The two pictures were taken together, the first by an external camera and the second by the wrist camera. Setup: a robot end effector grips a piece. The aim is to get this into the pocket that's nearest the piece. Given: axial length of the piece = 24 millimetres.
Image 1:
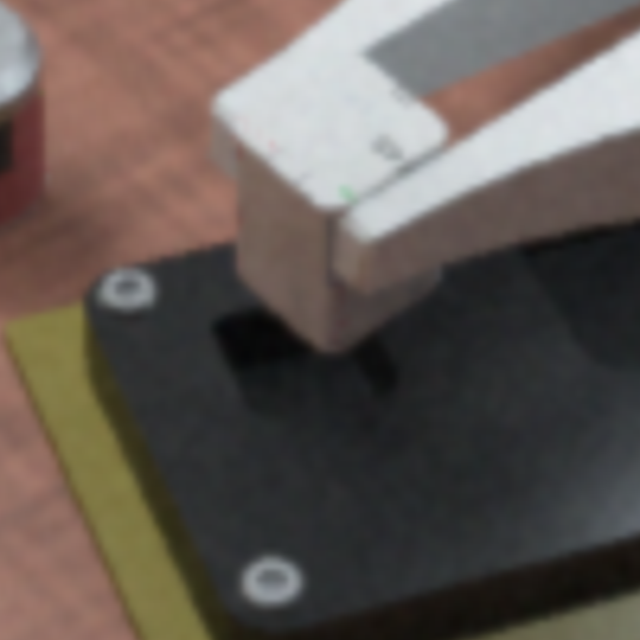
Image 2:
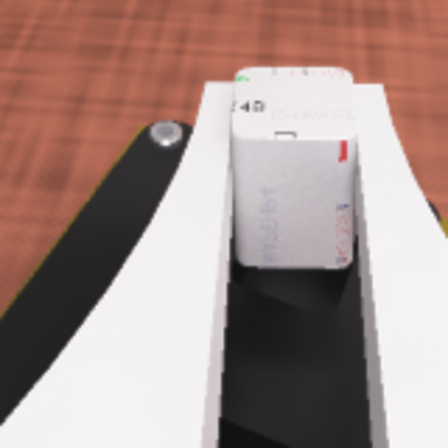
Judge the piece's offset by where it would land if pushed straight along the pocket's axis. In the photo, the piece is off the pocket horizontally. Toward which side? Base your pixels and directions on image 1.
The right side
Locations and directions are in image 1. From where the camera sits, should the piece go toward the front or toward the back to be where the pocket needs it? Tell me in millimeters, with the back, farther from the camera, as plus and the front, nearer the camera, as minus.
-2 mm
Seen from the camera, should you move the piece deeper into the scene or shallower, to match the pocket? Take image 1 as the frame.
Shallower
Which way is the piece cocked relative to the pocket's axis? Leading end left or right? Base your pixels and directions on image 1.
Right
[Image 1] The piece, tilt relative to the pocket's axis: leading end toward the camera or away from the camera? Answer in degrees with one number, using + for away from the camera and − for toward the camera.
6
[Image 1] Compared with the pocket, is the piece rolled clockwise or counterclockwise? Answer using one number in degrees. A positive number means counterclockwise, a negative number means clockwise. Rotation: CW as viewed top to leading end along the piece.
19
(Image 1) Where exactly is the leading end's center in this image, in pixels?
(337,275)
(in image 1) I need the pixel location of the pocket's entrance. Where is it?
(305,353)
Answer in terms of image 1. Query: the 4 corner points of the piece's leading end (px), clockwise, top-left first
(229,270), (345,193), (447,280), (329,361)
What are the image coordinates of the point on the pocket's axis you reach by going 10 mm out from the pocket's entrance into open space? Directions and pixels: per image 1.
(308,290)
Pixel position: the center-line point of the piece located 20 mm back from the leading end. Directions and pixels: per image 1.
(339,153)
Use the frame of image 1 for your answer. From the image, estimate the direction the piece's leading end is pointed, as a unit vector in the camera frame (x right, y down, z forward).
[0.07, 0.52, 0.85]
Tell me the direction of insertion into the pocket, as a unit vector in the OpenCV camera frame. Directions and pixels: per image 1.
[0.02, 0.61, 0.79]
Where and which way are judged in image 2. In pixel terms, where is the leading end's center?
(293,226)
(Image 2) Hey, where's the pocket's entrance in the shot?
(296,256)
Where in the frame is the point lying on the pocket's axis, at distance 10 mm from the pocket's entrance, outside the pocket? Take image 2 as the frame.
(299,215)
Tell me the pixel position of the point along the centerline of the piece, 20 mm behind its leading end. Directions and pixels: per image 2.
(293,122)
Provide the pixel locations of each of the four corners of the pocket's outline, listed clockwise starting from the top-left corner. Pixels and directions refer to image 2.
(264,201), (364,233), (333,319), (224,279)
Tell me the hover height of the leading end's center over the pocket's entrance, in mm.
11 mm
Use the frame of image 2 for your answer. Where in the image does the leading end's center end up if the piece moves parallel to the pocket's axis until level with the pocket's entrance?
(290,272)
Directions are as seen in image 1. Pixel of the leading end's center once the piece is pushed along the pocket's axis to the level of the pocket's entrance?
(333,345)
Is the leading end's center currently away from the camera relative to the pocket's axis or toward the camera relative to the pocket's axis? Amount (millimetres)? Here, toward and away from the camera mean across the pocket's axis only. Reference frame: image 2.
Toward, 3 mm
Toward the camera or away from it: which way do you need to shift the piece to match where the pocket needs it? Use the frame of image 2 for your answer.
Away
